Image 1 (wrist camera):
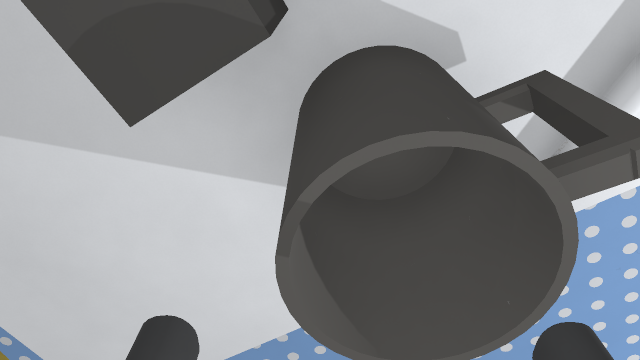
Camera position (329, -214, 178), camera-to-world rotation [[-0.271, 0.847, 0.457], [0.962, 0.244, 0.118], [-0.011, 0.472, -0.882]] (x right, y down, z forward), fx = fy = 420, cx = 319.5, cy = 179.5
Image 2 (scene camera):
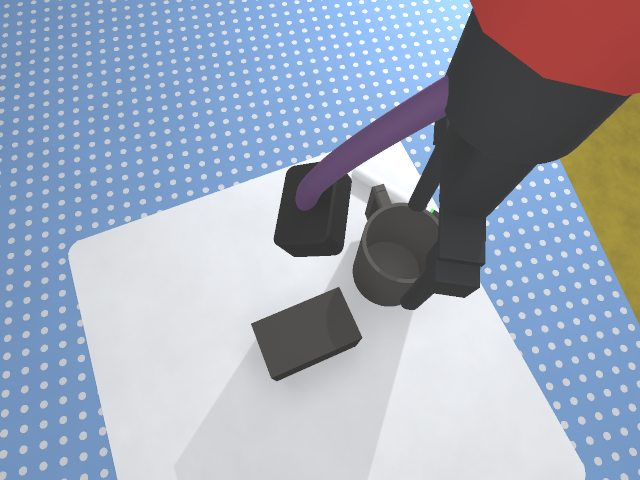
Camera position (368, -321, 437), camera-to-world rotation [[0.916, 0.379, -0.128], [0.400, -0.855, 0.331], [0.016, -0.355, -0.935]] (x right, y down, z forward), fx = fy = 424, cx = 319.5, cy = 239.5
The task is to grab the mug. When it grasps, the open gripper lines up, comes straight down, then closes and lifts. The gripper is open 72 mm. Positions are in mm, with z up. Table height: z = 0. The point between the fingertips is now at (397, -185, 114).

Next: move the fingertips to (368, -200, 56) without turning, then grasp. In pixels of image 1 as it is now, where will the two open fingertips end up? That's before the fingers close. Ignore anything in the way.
(216, 108) and (454, 112)

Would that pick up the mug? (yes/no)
no

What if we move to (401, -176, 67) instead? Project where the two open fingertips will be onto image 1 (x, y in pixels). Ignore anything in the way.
(266, 233) and (490, 236)

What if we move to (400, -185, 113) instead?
(198, 343) and (526, 348)

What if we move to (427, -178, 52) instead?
(251, 264) and (441, 267)

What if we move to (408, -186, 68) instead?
(230, 245) and (453, 248)

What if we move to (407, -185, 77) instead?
(227, 262) and (465, 265)
